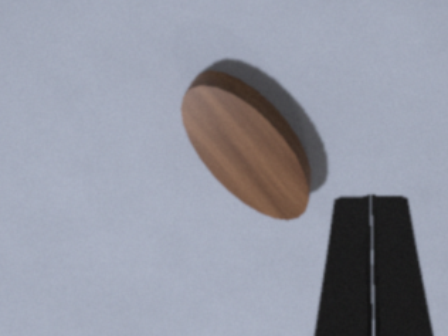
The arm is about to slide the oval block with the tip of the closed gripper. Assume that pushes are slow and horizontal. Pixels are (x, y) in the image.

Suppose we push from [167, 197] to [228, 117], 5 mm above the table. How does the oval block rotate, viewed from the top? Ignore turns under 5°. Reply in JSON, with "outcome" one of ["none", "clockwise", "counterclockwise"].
{"outcome": "clockwise"}

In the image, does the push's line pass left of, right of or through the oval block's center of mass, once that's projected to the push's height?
Left of it

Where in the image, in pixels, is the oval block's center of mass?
[250, 147]
